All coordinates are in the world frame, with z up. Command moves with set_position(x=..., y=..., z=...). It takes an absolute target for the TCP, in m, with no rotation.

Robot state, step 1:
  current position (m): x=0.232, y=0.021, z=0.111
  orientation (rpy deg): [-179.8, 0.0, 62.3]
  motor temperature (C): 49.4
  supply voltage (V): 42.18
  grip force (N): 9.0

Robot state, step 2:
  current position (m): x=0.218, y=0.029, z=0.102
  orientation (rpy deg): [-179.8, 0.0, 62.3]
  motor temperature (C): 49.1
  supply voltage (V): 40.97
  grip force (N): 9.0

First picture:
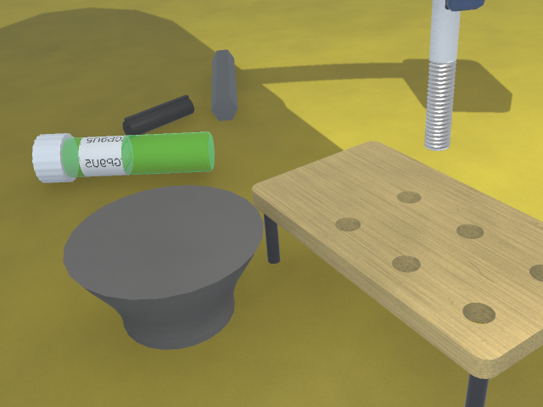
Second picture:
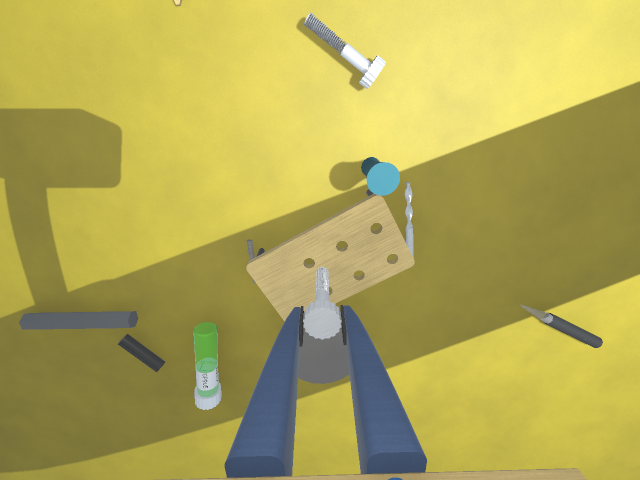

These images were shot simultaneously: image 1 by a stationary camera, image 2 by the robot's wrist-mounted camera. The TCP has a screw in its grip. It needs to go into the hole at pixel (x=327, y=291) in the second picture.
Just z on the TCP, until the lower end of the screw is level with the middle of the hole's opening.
set_position(x=0.218, y=0.029, z=0.078)

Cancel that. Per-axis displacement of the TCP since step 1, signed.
x=-0.014, y=0.008, z=-0.009

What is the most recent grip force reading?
9.0 N

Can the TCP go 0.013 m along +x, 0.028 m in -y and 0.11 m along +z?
set_position(x=0.231, y=0.001, z=0.212)
